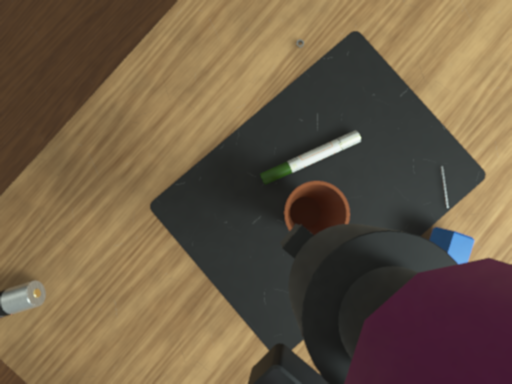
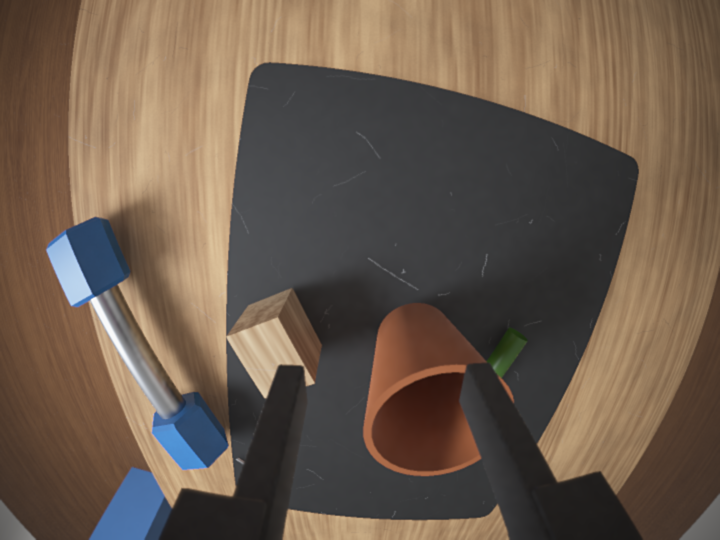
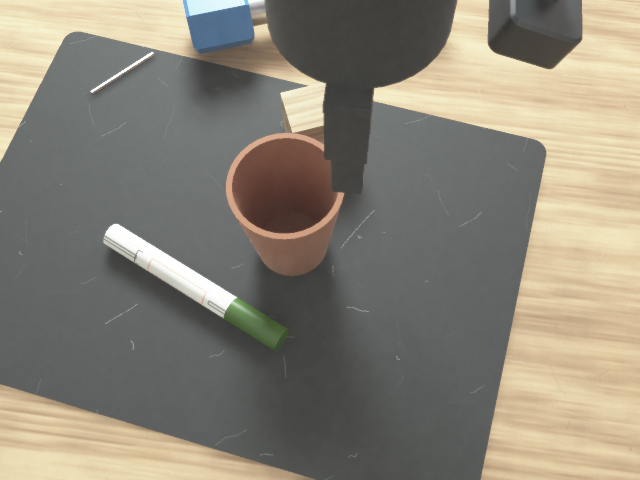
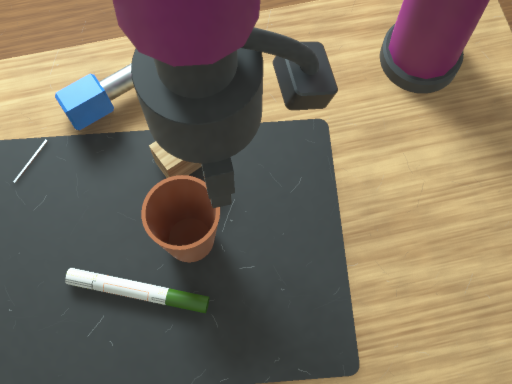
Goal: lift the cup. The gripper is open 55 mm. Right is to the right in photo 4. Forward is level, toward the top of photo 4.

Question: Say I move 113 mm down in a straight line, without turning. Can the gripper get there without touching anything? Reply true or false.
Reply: false
